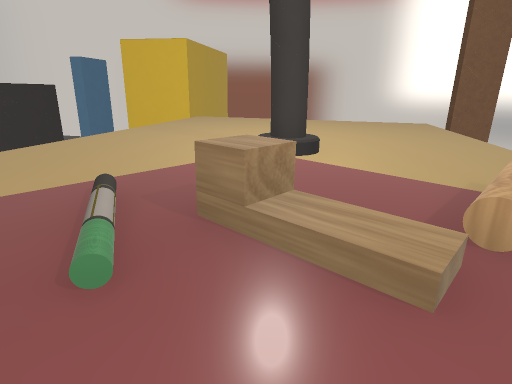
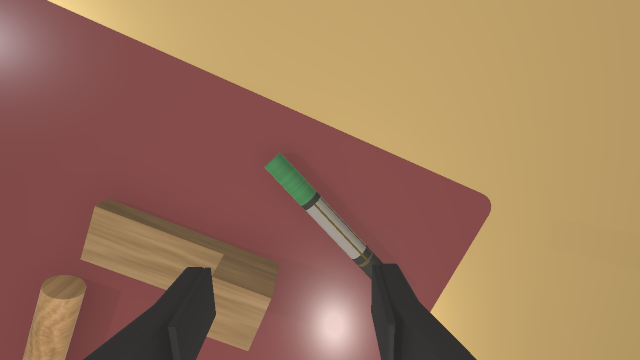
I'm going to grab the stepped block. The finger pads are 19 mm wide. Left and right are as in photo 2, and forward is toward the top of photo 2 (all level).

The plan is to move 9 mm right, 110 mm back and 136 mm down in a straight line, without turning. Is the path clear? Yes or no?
No
